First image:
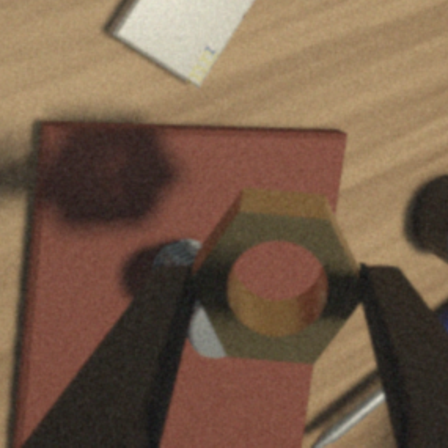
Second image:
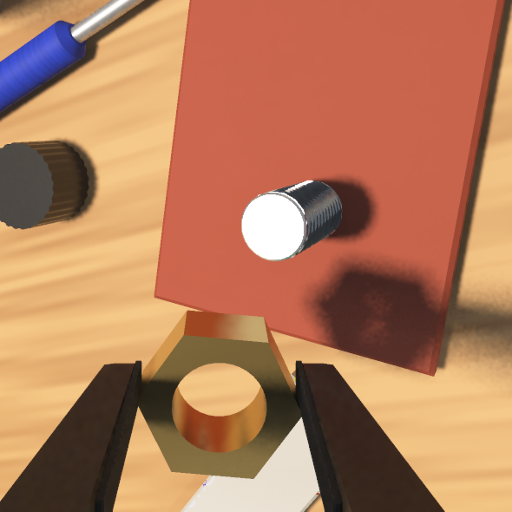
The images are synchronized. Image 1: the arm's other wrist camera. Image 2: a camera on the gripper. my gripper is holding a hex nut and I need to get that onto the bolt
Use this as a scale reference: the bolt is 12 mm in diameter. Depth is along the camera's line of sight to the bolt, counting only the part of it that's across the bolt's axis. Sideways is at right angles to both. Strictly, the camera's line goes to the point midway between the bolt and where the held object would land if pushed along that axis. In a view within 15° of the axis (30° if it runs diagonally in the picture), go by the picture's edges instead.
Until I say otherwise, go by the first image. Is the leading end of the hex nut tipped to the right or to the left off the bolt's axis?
right

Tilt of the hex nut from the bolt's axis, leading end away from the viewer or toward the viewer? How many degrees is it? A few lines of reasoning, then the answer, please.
Leading end at [277, 257]
10 mm back along its center line: [277, 288]
If it were straight, that would be at [310, 288]
The difference has a component of 18.4 px toward the viewer
At about 6.53 px/mm, that's 18.4 / 6.53 = 2.8 mm
Its tail end leans asin(2.8 / 10) = 16° that way, so its leading end points away from the viewer
Final answer: 16° away

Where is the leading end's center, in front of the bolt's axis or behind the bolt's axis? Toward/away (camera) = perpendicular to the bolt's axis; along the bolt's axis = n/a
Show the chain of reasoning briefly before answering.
The first image: leading end at [277, 257], bolt at [223, 326]
The second image: leading end at [219, 375], bolt at [272, 227]
Let g be the gap along the axis, d the offset away from the first image's camera, and s the offset to the right in the first image
s ≈ 12.6 mm
In the first image it looks -2.7 mm out along the axis: 0.58 g + 0.81 d - 0.07 s = -2.7
In the second image it looks 17.0 mm across the axis (down is positive): -0.98 d + 0.18 s = 17.0
Solving: g = 17.9 mm, d = -15.0 mm
Final answer: in front

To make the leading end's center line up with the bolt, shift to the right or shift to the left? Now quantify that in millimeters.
12.6 mm left
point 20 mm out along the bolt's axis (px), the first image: [273, 395]
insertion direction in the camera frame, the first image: [-0.41, -0.18, 0.89]
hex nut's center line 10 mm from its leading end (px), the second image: [219, 407]
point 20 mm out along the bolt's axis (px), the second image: [223, 247]
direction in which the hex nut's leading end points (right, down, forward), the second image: [0.00, -0.14, 0.99]
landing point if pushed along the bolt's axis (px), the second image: [262, 340]
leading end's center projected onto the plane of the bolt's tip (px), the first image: [231, 212]

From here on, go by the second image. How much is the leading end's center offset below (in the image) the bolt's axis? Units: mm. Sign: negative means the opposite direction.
19.5

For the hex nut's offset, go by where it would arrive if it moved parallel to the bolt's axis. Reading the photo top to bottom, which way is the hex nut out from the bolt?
Toward the bottom
